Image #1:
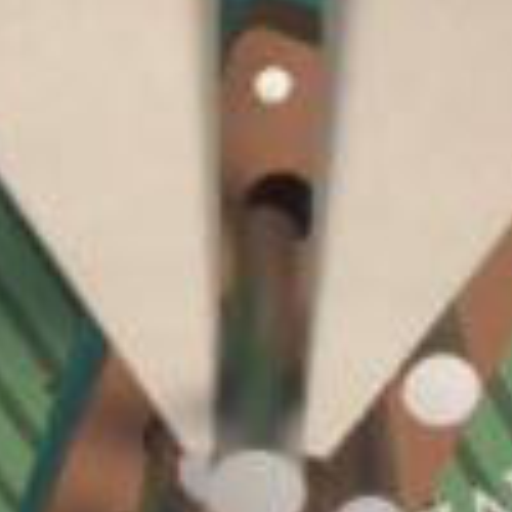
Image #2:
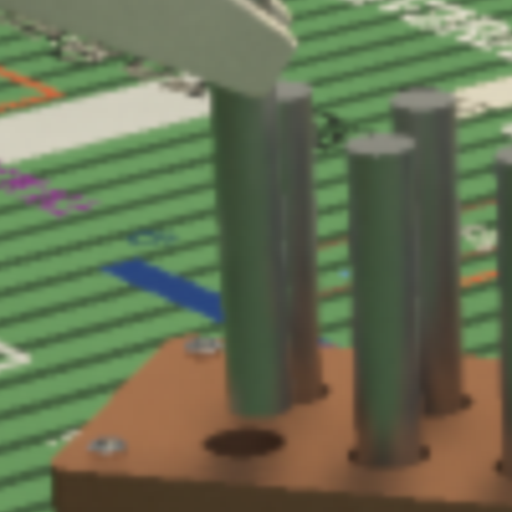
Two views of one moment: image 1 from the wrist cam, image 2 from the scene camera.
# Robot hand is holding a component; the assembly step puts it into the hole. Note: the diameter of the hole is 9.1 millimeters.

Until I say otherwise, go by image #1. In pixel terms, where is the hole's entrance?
(281, 208)
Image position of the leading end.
(264, 237)
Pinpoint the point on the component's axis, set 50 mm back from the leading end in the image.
(258, 431)
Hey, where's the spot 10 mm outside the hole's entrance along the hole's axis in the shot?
(281, 237)
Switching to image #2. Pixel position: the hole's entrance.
(244, 442)
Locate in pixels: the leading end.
(260, 406)
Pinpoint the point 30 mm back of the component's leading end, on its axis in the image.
(245, 145)
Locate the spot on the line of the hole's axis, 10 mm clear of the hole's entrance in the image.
(241, 356)
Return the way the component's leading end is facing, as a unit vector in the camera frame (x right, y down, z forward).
[0.04, 0.96, 0.28]
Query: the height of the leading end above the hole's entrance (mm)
4.8 mm
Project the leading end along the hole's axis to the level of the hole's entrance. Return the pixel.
(262, 447)
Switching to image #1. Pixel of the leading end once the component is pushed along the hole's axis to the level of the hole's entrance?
(265, 223)
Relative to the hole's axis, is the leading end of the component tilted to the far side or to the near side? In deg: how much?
far side, 1°
